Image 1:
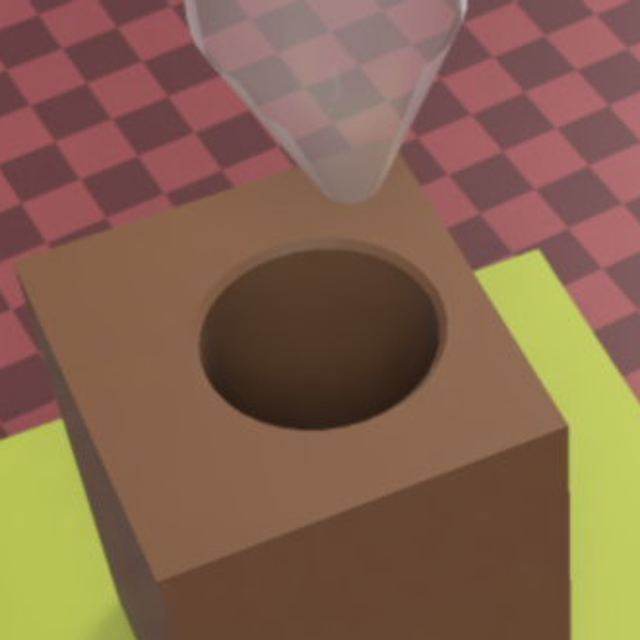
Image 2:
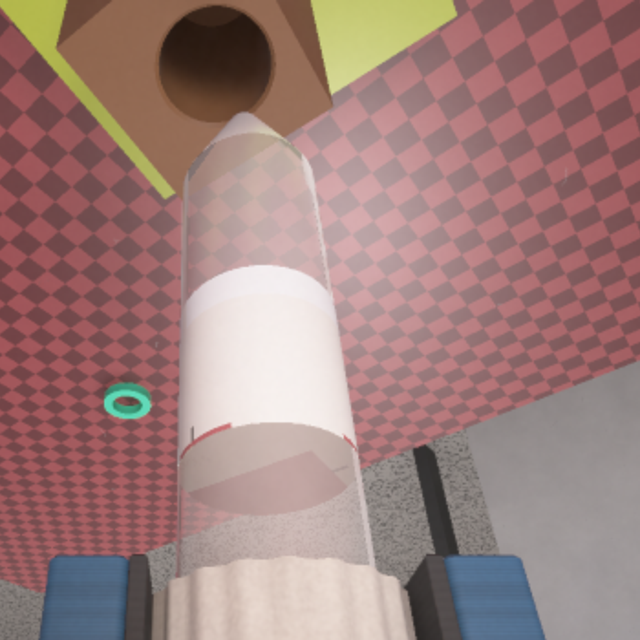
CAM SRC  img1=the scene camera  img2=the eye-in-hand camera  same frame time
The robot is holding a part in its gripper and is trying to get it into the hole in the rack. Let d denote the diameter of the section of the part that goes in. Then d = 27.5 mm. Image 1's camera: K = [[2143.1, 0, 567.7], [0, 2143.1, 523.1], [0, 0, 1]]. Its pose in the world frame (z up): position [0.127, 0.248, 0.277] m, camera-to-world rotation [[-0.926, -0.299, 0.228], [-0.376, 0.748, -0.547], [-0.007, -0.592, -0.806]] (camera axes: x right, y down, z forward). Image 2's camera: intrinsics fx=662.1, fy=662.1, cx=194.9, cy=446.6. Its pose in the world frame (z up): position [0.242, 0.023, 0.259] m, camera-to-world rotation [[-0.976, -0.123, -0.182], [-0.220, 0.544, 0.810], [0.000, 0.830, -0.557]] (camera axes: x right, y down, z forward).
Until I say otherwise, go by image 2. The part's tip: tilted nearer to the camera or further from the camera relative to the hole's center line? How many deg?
1° nearer
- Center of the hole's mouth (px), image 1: (318,331)
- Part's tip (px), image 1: (350,180)
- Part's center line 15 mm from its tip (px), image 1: (337,75)
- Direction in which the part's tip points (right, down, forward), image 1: [0.01, 0.58, 0.81]
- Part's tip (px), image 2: (243,126)
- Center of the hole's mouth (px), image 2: (215,70)
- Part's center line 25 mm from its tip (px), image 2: (248,195)
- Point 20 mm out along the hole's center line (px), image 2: (216,114)
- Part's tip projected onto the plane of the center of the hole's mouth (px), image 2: (239,69)
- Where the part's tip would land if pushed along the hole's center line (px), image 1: (369,336)

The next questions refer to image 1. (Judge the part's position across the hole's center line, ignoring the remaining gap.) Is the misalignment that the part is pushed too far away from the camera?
No

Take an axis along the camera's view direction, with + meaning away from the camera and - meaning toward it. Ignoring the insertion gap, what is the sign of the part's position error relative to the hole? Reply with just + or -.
-
